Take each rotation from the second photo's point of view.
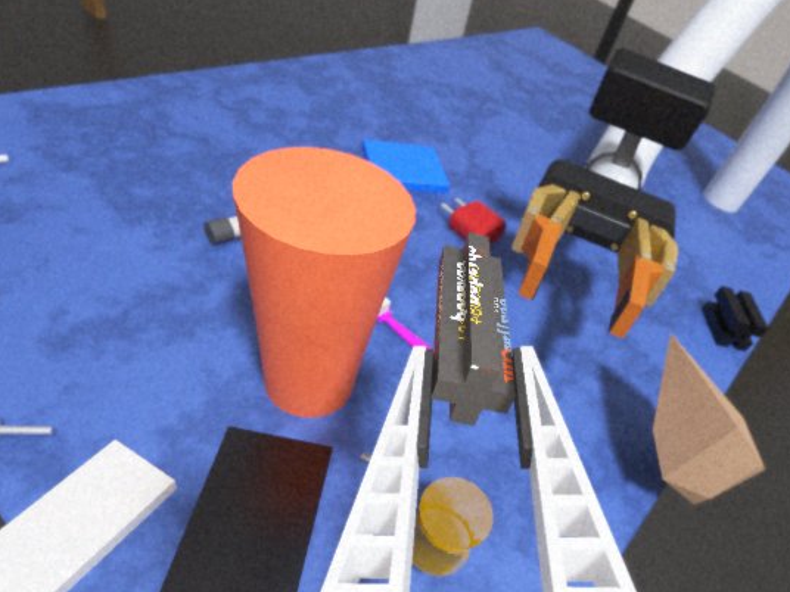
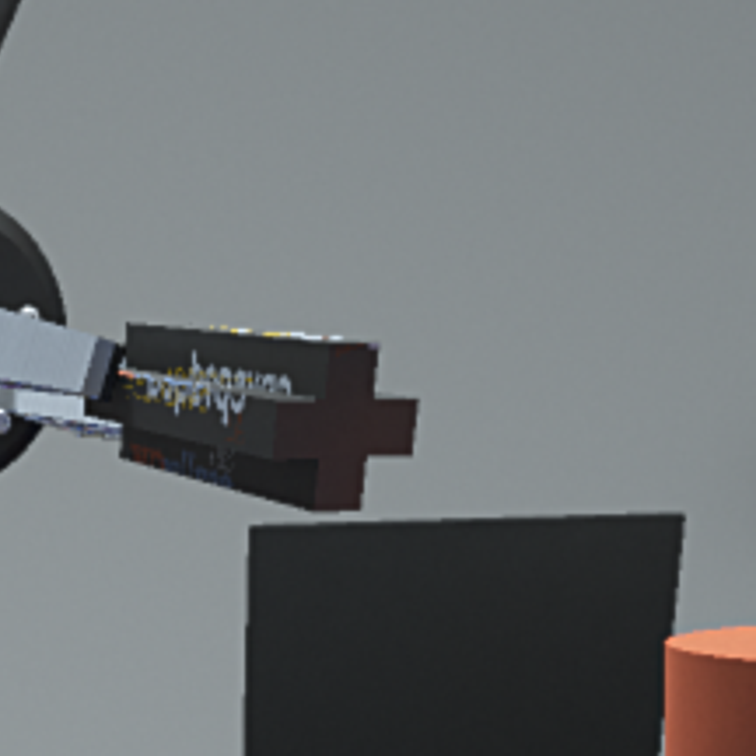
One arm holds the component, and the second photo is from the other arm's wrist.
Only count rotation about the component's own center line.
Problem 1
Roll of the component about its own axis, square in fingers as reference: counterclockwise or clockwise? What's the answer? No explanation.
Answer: counterclockwise
